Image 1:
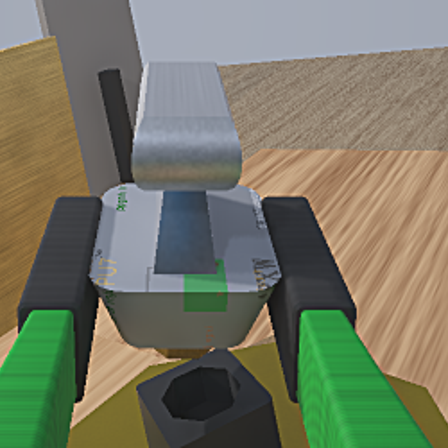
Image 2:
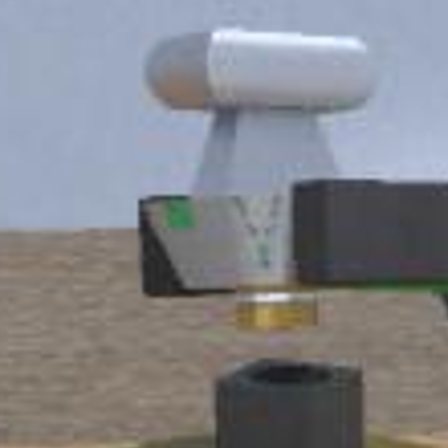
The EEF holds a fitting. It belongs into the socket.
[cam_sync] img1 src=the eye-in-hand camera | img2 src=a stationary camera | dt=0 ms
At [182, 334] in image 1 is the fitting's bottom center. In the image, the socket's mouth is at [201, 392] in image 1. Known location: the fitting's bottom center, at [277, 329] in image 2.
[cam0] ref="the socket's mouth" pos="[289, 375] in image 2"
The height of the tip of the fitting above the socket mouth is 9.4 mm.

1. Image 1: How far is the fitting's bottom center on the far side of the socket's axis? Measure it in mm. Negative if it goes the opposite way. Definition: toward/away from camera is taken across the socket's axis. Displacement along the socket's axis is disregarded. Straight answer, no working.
+4.3
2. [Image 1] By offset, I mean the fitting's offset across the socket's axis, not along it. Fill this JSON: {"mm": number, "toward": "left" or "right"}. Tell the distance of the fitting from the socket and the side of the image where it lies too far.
{"mm": 1.2, "toward": "left"}
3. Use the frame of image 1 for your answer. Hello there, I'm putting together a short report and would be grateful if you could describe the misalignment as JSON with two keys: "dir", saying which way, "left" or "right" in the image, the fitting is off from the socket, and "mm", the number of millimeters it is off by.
{"dir": "left", "mm": 1.2}
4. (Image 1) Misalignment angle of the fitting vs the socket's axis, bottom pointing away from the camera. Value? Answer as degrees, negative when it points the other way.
+8
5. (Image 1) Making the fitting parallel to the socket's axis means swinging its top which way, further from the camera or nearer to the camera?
further
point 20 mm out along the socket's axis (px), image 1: [180, 292]
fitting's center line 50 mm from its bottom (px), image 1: [183, 88]
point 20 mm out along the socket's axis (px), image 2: [288, 265]
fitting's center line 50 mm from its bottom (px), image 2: [262, 41]
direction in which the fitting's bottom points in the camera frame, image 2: [0.04, 1.00, 0.07]
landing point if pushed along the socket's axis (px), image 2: [277, 381]
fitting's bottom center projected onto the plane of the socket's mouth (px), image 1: [191, 379]
